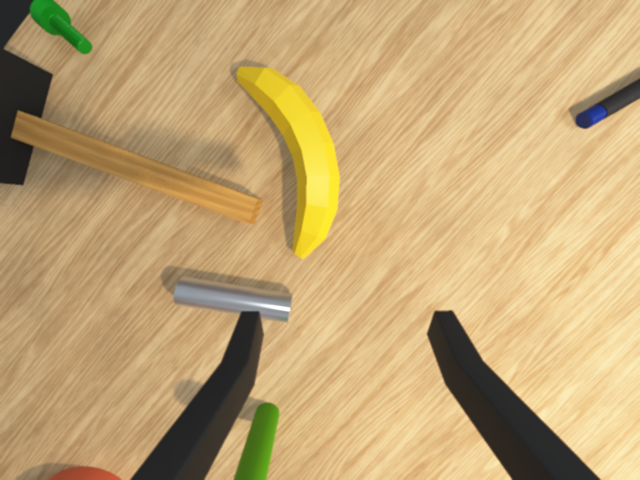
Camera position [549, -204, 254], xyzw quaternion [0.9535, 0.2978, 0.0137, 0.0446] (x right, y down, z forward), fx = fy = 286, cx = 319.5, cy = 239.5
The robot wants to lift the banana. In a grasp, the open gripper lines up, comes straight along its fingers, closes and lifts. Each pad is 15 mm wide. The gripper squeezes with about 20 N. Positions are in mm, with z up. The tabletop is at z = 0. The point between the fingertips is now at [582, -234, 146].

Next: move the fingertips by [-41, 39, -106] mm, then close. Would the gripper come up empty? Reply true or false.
true

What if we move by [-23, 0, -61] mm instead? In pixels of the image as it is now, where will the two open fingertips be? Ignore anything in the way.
[250, 263] and [360, 262]

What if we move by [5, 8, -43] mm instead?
[294, 285] and [416, 284]

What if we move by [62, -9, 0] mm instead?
[376, 425] and [539, 425]

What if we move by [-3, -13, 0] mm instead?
[236, 346] and [403, 345]

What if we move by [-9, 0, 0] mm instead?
[243, 311] and [412, 310]

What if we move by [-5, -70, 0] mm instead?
[157, 452] and [318, 451]

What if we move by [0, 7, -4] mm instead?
[274, 305] and [437, 304]
